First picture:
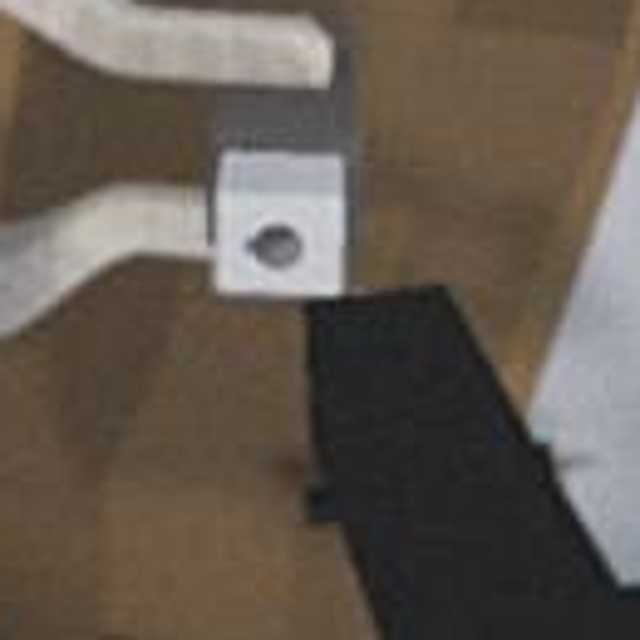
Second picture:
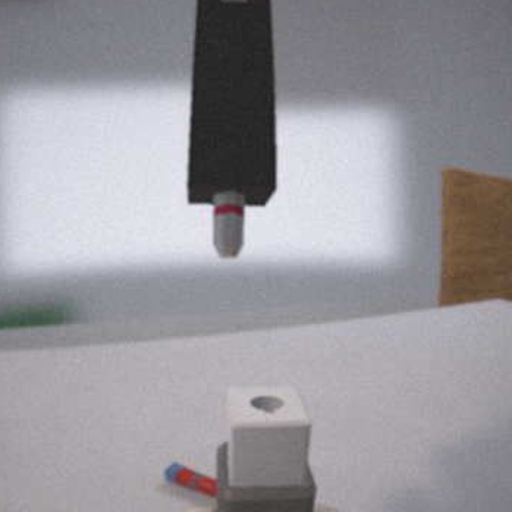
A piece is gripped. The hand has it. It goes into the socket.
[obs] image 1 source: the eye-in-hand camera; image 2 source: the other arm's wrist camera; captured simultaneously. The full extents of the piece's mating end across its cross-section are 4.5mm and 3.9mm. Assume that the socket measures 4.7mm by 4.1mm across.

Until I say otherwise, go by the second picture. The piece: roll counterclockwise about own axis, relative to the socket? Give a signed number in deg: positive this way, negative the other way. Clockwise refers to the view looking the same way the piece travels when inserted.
4
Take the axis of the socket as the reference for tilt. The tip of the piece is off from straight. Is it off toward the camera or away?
toward
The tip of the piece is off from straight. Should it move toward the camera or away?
away
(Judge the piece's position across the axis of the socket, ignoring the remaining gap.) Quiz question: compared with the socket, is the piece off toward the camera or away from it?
Away from it
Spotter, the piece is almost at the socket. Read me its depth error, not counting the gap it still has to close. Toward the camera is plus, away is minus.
-5.0 mm
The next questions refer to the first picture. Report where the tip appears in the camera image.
(349, 302)
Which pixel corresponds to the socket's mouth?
(278, 247)
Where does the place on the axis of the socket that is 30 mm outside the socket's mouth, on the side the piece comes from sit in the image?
(259, 472)
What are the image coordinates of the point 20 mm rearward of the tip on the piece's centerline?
(429, 484)
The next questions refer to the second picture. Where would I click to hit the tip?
(228, 257)
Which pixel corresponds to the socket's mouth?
(267, 402)
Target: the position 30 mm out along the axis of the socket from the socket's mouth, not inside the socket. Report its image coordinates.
(271, 140)
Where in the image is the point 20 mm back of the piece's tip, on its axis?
(230, 109)
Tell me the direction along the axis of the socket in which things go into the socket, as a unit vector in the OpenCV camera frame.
[0.00, 0.99, 0.16]
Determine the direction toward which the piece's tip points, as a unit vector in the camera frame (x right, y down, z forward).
[-0.02, 1.00, -0.04]
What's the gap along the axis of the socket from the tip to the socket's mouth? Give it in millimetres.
16.7 mm
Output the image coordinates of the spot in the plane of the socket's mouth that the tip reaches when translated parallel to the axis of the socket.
(227, 385)
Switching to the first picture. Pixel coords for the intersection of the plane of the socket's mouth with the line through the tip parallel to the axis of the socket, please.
(347, 197)
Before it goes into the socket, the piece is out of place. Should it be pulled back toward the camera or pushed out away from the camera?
Pushed out
